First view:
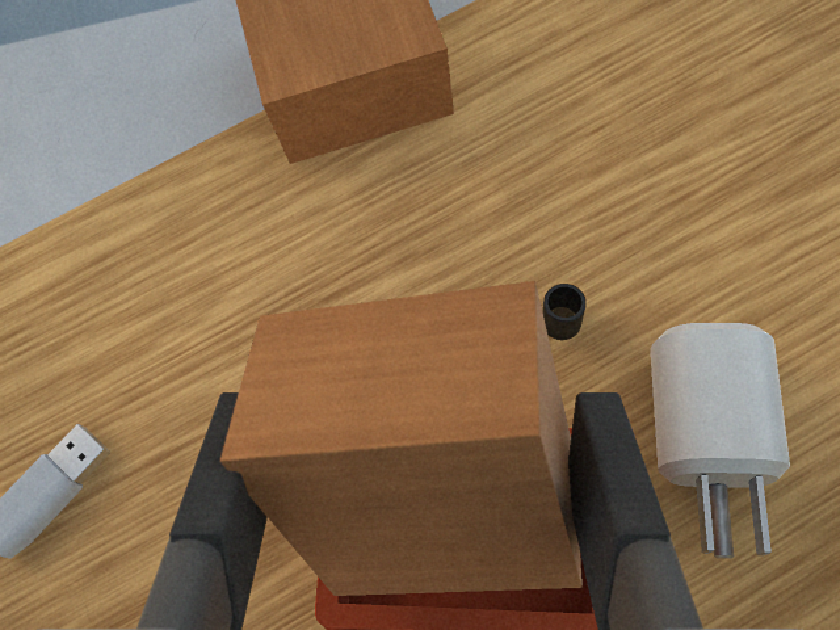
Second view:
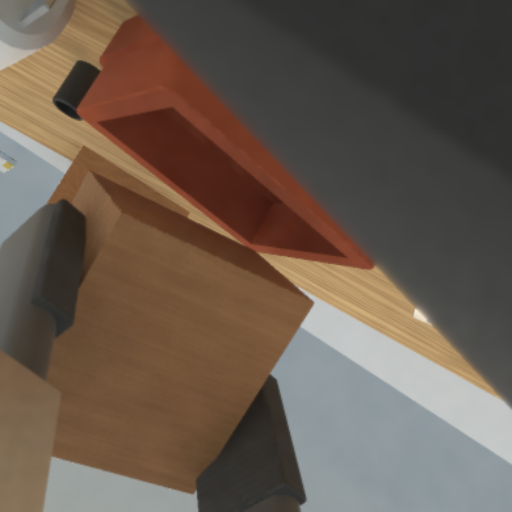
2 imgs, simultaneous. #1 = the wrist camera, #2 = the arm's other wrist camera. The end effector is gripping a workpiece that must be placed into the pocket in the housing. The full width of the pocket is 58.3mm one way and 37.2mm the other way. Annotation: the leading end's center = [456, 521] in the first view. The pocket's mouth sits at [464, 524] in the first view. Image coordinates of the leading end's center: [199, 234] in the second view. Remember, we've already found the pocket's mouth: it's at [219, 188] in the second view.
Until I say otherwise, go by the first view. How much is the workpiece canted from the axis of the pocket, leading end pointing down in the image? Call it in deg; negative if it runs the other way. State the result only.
20

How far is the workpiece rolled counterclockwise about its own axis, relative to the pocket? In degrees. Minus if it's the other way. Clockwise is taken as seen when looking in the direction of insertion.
2

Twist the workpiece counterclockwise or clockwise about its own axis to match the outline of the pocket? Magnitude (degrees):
clockwise, 2 deg

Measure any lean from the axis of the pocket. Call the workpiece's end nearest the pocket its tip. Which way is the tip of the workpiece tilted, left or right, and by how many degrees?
Right, 9 degrees

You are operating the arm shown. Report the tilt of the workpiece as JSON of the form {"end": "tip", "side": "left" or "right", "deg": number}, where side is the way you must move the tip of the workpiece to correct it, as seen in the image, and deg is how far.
{"end": "tip", "side": "left", "deg": 9}

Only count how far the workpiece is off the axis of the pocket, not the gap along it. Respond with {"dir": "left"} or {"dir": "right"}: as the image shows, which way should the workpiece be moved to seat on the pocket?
{"dir": "right"}

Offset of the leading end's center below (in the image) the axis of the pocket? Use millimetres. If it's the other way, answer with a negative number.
1

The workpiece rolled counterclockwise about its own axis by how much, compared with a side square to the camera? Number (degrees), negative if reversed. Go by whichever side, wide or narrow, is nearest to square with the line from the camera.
-26

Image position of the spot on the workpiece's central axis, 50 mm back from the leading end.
[393, 390]

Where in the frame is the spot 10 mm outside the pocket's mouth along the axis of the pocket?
[462, 519]

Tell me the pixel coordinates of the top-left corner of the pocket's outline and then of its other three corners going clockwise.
[349, 444], [586, 449], [592, 613], [337, 603]

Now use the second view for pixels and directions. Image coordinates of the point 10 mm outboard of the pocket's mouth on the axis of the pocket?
[199, 223]

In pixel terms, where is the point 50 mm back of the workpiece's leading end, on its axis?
[99, 404]

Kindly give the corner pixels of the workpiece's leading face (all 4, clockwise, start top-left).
[89, 169], [255, 250], [315, 302], [121, 212]

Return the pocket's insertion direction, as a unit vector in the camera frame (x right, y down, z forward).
[0.50, -0.84, 0.21]

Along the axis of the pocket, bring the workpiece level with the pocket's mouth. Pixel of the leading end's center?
[224, 190]

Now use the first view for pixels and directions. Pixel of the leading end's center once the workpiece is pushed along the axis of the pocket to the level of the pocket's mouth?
[460, 528]
